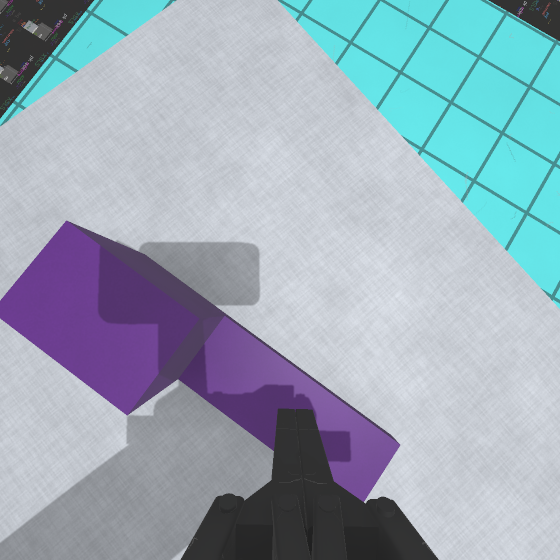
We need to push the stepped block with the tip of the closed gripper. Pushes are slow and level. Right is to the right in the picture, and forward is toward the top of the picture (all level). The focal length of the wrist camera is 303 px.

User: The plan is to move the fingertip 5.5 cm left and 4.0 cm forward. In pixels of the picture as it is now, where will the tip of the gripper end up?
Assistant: [164, 337]

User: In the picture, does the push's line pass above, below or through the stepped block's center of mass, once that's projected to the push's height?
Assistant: Through it

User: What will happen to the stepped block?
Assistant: It slides along with almost no turn.

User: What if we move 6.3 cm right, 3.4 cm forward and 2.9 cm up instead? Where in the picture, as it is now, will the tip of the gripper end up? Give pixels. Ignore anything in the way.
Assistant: [487, 361]

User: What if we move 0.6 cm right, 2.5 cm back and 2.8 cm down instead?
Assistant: [303, 462]
